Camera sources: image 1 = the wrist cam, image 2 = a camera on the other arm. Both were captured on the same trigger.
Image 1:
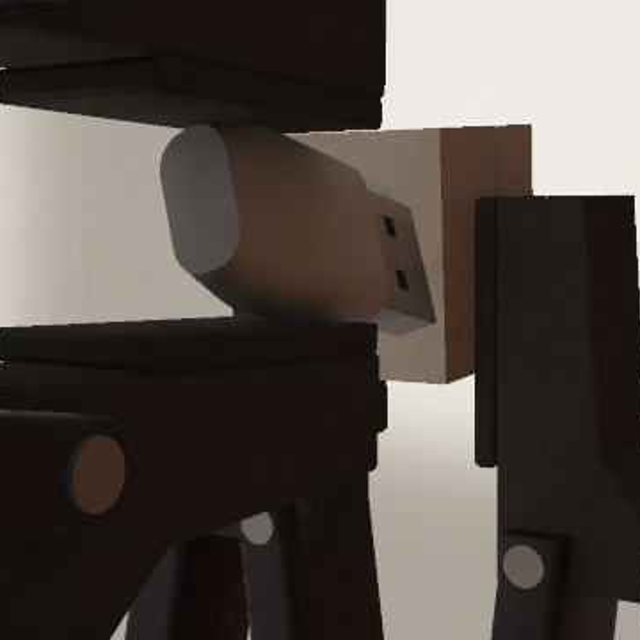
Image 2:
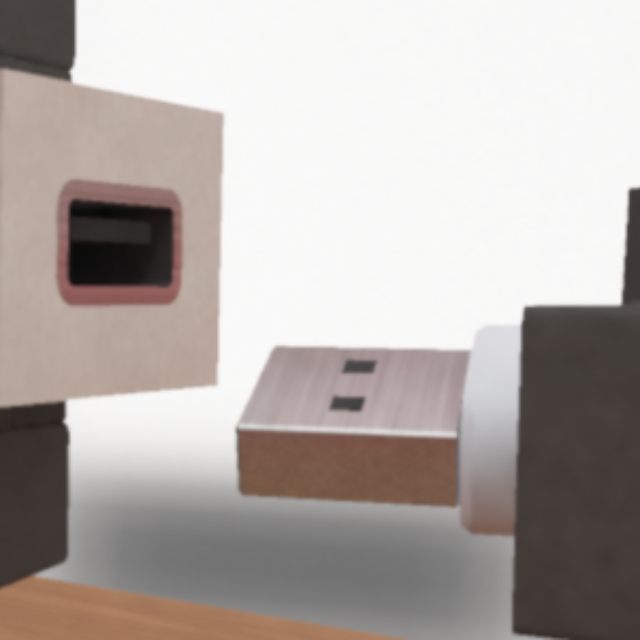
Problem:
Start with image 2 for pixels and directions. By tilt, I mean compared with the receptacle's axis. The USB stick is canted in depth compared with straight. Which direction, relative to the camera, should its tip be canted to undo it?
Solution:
Away from the camera

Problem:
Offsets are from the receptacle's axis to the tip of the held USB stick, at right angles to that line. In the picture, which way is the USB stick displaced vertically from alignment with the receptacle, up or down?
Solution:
Down
